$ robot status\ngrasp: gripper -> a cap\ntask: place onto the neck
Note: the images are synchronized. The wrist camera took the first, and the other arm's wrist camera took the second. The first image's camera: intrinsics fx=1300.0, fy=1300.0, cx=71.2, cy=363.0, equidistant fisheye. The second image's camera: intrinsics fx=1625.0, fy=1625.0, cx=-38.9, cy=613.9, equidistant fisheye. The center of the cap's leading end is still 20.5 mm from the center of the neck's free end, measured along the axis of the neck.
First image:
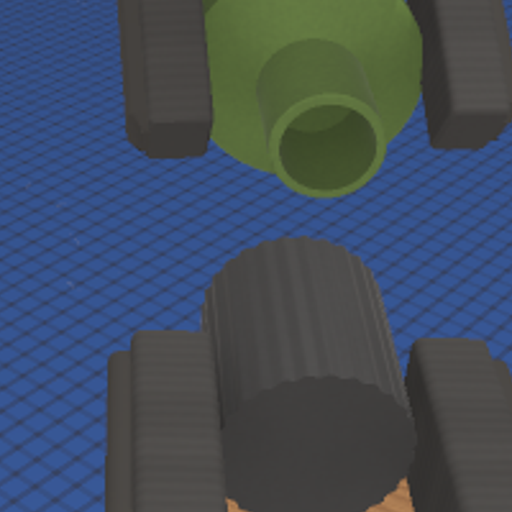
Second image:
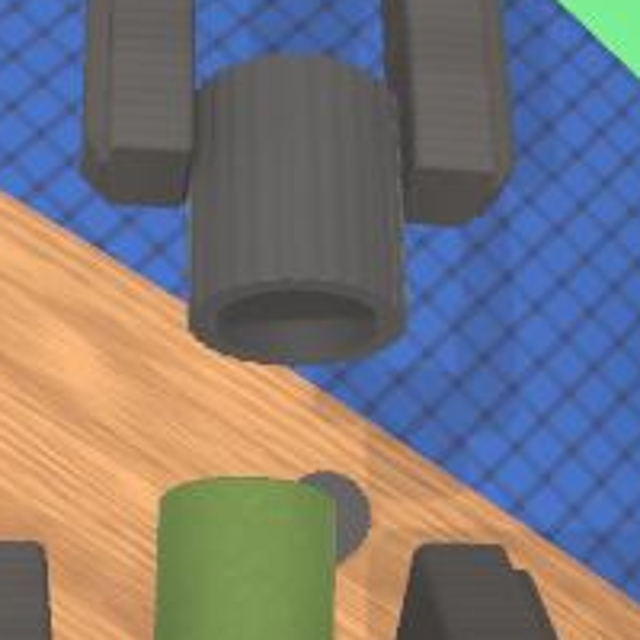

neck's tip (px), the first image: (328, 148)
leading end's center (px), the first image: (291, 311)
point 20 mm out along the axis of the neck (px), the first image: (352, 238)
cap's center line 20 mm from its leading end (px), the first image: (311, 431)
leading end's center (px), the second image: (297, 325)
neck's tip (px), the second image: (246, 502)
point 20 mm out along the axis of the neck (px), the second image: (248, 283)
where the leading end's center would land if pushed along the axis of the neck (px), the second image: (297, 537)
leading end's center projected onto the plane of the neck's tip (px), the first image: (274, 214)
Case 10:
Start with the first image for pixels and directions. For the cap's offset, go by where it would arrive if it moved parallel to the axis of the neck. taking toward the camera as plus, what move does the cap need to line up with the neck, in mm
+7.8 mm
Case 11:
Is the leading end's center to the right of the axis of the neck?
no
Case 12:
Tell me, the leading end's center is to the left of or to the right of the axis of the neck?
left
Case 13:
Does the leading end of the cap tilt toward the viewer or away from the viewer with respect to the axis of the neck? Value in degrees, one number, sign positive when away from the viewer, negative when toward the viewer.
0
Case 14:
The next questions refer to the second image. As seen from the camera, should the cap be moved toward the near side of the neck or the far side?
near
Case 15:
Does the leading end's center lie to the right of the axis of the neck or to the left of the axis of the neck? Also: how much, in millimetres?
right, 4.4 mm
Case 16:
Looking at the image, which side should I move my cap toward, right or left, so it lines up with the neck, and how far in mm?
Left, 4.4 mm
